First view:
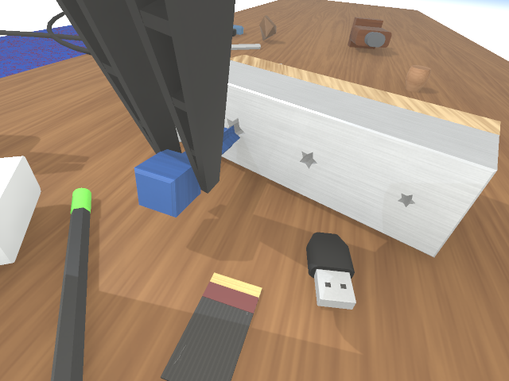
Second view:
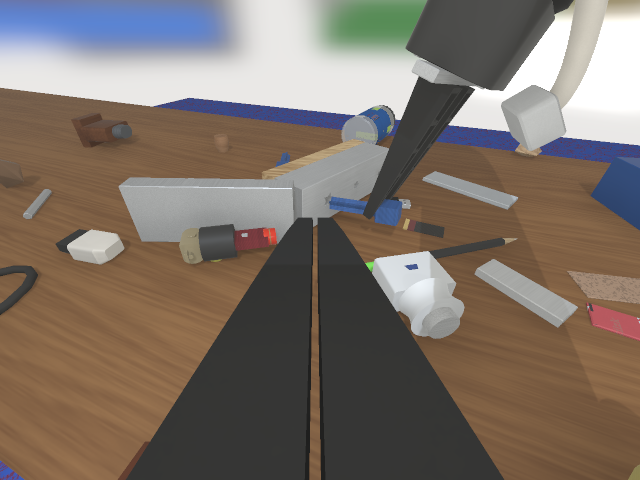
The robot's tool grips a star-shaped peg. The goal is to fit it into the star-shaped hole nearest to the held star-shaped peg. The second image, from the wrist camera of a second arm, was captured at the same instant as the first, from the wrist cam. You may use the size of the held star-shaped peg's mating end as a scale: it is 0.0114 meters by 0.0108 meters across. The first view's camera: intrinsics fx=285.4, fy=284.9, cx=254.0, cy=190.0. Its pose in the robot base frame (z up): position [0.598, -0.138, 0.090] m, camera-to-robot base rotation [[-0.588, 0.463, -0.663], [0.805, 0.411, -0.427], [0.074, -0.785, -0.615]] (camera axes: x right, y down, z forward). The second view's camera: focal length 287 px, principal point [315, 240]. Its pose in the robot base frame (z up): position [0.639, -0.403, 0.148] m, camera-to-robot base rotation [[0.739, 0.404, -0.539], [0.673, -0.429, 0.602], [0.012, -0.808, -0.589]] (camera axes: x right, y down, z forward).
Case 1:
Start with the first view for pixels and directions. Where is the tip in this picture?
[229, 134]

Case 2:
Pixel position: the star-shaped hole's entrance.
[234, 129]

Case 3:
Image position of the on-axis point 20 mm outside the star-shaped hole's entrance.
[206, 143]

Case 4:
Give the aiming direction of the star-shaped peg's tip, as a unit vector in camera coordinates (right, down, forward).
[0.34, -0.48, 0.81]

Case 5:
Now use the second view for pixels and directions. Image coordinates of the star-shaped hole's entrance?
[328, 199]

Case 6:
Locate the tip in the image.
[331, 203]

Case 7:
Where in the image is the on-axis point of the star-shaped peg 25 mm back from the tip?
[357, 207]

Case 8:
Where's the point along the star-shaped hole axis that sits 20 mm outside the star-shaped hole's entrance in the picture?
[346, 207]

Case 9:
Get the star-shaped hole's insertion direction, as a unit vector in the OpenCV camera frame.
[-0.74, -0.40, 0.54]

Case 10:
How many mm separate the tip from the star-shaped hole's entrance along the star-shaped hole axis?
3 mm

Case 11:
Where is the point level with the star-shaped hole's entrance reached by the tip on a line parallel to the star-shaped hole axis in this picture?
[328, 201]

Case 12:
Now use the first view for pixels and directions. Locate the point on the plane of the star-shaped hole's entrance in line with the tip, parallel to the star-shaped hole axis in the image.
[233, 132]

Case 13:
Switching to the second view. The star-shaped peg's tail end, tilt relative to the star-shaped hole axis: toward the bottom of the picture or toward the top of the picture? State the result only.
up

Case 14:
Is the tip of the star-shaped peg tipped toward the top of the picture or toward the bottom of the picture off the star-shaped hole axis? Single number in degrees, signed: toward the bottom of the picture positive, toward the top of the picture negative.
13

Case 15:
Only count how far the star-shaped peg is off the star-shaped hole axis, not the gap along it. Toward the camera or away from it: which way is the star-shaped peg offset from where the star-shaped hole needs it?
Away

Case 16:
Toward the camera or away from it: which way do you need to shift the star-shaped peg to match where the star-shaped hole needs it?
Toward

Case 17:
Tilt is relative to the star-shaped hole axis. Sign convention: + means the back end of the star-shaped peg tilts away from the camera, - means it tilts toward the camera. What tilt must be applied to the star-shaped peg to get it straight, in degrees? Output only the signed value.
-10

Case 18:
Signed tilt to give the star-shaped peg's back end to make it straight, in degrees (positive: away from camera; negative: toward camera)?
-10°

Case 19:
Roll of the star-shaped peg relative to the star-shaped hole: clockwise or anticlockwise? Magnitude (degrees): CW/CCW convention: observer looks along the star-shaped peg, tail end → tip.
0 deg
